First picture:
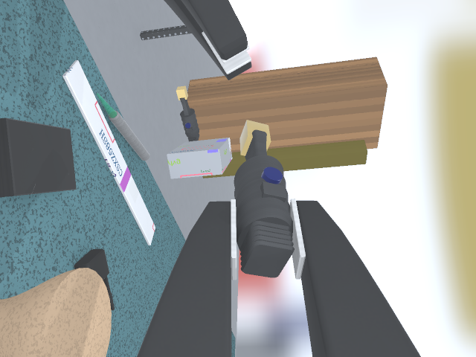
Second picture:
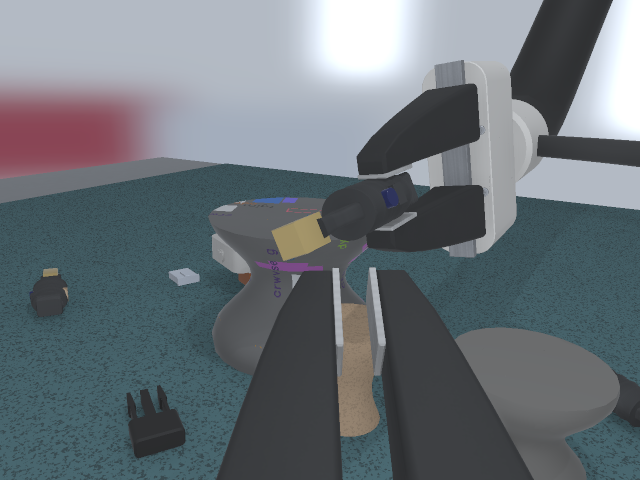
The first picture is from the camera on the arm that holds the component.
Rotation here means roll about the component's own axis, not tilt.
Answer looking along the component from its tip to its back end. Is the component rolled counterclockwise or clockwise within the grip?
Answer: Counterclockwise
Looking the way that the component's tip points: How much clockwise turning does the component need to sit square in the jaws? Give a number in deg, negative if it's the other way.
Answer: -17
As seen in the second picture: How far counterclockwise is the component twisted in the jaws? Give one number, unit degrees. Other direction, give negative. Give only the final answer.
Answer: 17
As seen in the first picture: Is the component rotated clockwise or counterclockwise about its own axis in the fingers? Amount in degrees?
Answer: Clockwise, 17 degrees
